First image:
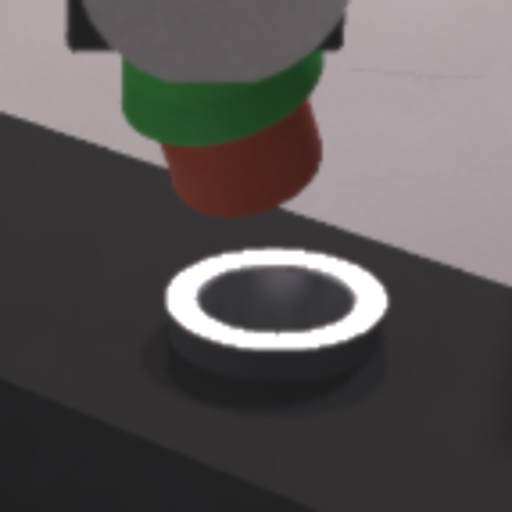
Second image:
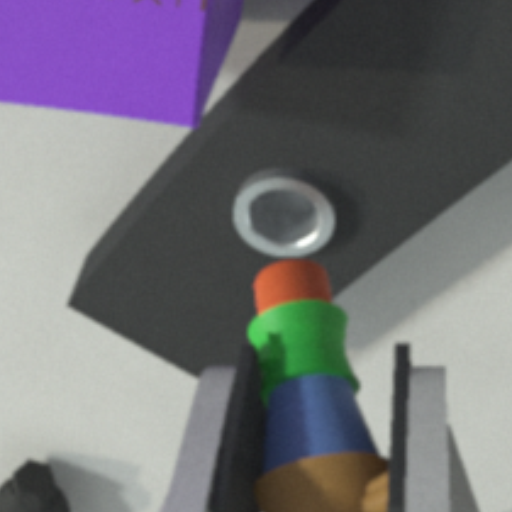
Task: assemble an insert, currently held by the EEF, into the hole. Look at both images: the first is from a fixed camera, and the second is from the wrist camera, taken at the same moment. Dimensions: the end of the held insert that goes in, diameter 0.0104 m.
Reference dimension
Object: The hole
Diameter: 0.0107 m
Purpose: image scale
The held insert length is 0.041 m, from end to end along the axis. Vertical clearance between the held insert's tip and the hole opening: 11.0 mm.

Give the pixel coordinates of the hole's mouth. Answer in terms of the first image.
(275, 298)
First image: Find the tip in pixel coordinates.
(249, 169)
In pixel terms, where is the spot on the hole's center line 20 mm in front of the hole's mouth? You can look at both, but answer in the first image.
(279, 33)
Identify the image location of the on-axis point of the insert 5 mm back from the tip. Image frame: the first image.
(232, 113)
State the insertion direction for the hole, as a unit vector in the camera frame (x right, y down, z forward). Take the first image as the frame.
[0.05, 0.90, 0.44]
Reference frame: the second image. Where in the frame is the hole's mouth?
(283, 218)
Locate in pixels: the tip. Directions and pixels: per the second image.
(291, 279)
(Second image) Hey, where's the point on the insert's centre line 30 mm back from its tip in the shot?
(323, 476)
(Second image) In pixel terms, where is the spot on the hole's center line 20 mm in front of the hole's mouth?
(264, 313)
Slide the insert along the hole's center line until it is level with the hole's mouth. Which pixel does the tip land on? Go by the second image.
(299, 229)
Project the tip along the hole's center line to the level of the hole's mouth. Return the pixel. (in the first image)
(248, 313)
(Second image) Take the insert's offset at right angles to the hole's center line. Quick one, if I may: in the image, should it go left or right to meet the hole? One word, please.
left
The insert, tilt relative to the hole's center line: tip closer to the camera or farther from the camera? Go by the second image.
closer
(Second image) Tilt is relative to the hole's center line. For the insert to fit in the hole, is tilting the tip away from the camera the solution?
Yes
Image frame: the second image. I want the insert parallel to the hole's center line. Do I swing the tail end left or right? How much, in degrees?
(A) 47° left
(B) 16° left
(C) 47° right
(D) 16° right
B
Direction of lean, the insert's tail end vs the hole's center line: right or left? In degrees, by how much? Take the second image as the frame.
right, 16°
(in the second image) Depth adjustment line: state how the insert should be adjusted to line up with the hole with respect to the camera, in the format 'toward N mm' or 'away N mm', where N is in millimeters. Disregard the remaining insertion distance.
toward 1.5 mm
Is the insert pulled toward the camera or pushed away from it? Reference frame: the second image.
pushed
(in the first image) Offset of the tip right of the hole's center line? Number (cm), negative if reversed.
-0.19
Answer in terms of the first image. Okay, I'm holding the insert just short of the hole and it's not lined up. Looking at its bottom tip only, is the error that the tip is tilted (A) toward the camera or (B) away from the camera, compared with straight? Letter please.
B
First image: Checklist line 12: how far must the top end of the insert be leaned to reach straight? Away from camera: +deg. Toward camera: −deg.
14°
